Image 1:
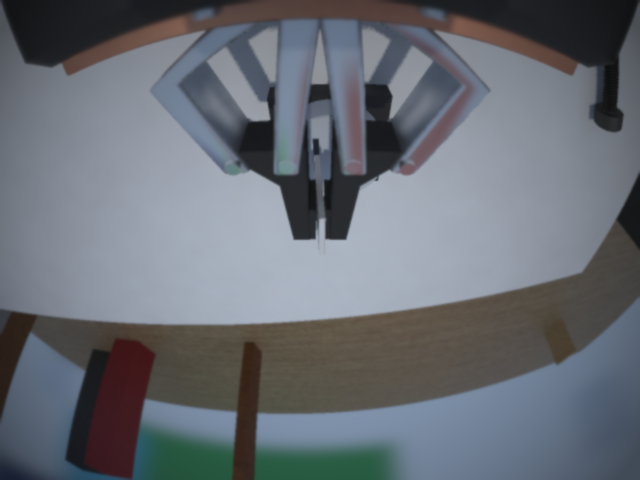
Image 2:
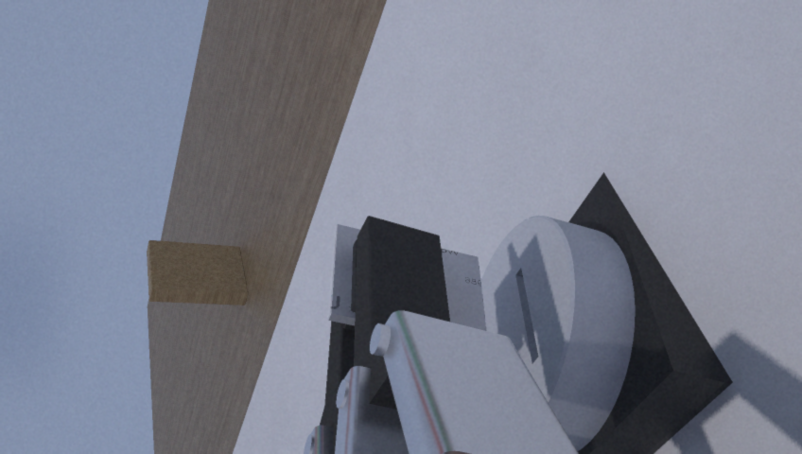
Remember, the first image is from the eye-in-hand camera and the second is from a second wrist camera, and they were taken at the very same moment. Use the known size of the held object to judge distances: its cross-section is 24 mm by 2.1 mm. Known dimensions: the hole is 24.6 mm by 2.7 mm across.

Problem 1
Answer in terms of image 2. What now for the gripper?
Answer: It's lined up and straight, so slide it straight in.
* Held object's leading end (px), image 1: (316, 175)
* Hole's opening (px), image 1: (316, 159)
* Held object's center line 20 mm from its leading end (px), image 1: (319, 212)
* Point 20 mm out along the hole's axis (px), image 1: (317, 192)
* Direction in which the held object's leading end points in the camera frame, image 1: [-0.06, -0.85, 0.53]
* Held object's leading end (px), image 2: (481, 302)
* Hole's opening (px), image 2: (526, 313)
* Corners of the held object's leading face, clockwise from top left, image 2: (478, 257), (489, 345), (484, 352), (474, 263)
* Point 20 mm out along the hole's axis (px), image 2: (438, 292)
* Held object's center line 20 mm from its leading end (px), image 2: (389, 282)
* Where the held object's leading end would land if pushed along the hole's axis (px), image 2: (526, 312)
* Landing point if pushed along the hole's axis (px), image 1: (316, 160)
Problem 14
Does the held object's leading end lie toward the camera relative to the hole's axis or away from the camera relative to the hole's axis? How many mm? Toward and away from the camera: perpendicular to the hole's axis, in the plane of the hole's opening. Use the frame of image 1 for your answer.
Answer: Away, 0.1 mm
